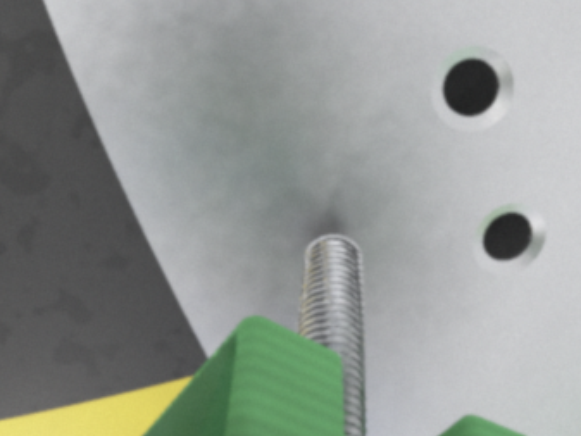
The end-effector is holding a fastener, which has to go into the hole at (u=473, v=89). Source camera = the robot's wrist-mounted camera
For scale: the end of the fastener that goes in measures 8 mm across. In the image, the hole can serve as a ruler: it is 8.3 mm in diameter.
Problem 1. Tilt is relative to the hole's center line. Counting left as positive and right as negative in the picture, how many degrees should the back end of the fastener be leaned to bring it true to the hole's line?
-8°

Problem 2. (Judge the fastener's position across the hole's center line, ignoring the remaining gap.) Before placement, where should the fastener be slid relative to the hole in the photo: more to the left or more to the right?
It should be slid more to the right.

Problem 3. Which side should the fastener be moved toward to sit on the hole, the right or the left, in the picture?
right

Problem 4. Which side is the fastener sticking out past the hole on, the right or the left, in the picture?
left

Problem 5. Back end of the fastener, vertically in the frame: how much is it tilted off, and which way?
7°, down

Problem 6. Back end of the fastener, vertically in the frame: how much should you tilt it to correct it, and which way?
7°, up

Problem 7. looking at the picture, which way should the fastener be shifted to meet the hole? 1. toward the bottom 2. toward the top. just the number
2

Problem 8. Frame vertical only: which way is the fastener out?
Toward the bottom
